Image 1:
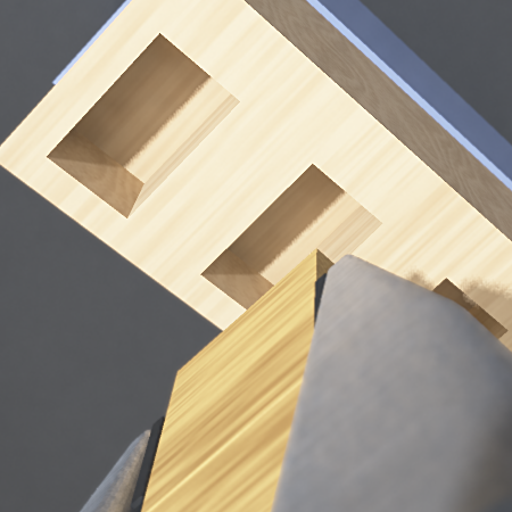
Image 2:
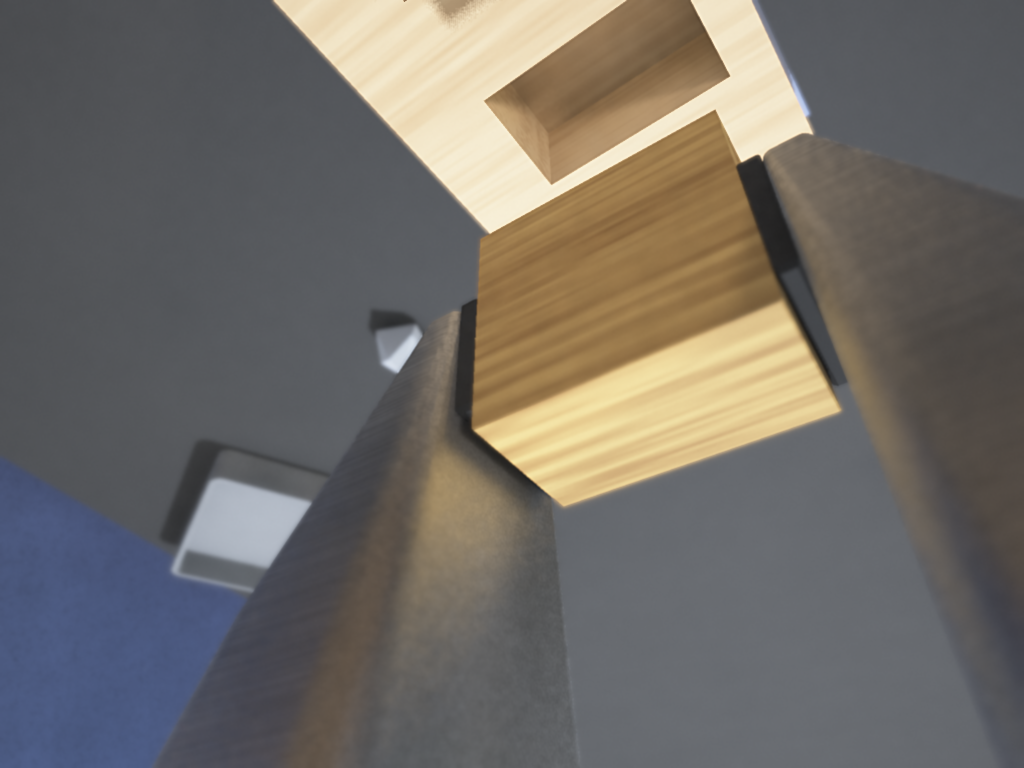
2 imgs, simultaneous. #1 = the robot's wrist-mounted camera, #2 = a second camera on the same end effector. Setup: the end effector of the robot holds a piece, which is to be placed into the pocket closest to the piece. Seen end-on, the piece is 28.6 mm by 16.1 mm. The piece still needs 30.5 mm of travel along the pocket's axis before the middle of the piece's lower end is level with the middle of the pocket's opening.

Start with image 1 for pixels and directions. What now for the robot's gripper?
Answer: Roll the piece 2.2 degrees counterclockwise, as seen from its rear end. Move the piece 1.0 mm to the far side. Then slide it straight in.
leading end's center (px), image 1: [285, 343]
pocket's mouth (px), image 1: [291, 249]
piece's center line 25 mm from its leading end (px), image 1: [277, 467]
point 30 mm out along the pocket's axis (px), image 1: [284, 347]
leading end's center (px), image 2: [623, 228]
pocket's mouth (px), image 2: [605, 88]
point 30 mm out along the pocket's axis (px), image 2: [627, 219]
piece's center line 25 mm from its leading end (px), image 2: [650, 397]
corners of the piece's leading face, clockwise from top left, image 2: [480, 237], [715, 108], [770, 219], [553, 321]
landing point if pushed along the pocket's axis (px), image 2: [602, 94]
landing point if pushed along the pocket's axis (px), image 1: [292, 244]
